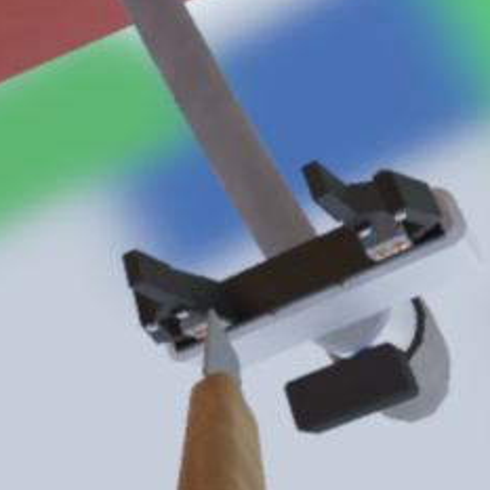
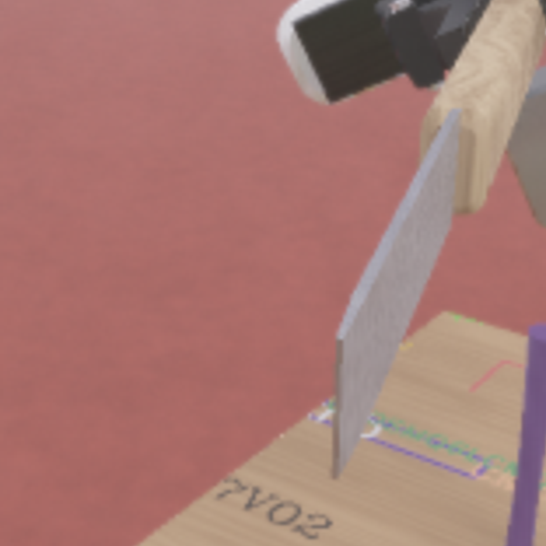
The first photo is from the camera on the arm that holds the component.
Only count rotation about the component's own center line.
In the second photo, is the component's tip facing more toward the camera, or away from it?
toward
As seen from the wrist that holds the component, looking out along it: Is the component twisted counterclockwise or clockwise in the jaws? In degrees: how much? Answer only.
28° counterclockwise
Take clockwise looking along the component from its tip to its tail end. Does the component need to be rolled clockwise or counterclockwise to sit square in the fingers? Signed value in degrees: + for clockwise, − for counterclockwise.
-28
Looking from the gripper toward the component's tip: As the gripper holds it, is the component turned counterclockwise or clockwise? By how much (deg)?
28° counterclockwise
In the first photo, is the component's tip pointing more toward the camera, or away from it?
away
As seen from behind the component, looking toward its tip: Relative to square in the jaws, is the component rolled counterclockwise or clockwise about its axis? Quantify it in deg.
28° counterclockwise
